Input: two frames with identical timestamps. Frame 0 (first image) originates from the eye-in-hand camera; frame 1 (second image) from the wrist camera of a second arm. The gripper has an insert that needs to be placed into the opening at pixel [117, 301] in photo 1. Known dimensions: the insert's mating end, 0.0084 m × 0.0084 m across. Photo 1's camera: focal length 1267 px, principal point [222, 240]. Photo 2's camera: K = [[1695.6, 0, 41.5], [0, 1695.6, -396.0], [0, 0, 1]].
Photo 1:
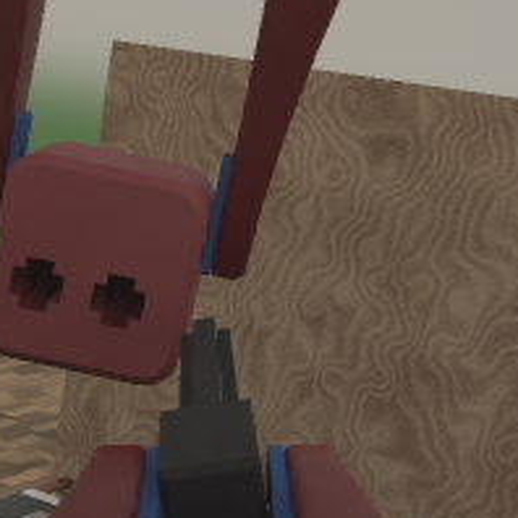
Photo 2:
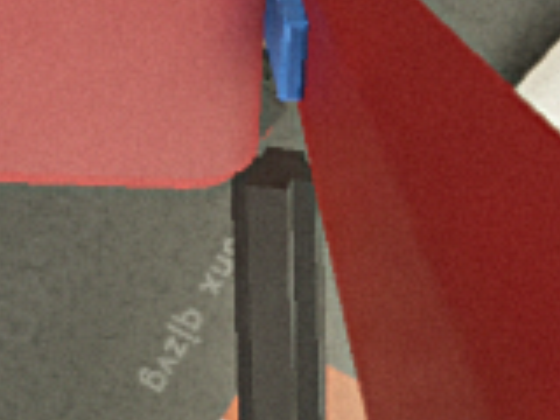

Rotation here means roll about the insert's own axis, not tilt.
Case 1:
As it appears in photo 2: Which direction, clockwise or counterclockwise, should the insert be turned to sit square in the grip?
counterclockwise

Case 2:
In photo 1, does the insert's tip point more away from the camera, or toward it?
away

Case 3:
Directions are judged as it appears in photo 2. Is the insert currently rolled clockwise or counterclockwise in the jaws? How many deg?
clockwise, 8°

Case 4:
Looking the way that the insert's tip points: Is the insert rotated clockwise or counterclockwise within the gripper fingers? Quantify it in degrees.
counterclockwise, 8°
